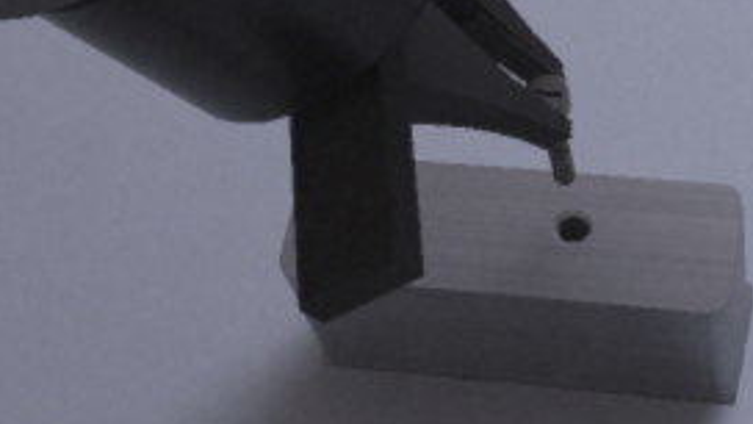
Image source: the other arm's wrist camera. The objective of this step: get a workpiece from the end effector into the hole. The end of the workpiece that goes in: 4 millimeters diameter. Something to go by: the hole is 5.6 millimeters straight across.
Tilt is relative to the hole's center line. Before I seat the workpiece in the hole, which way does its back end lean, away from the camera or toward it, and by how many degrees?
Toward the camera, by 6 degrees.
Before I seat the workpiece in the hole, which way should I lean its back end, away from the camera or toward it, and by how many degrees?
Away from the camera, by 6 degrees.
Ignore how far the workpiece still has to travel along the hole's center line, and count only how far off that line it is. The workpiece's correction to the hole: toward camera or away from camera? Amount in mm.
Toward camera, 6.2 mm.
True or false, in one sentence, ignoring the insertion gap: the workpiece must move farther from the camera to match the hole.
False, it must not move farther from the camera.
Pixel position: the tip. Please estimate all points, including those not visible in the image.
[565, 176]
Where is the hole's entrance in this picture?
[572, 227]
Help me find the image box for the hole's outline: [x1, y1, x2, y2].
[556, 213, 587, 240]
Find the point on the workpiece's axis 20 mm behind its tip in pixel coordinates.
[552, 123]
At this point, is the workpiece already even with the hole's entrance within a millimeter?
no
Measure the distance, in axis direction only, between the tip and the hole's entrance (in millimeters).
7.2 mm
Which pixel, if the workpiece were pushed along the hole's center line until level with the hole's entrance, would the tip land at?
[569, 197]
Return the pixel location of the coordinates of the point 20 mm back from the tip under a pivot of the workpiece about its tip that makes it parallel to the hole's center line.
[551, 112]
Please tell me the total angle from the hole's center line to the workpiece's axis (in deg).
6°
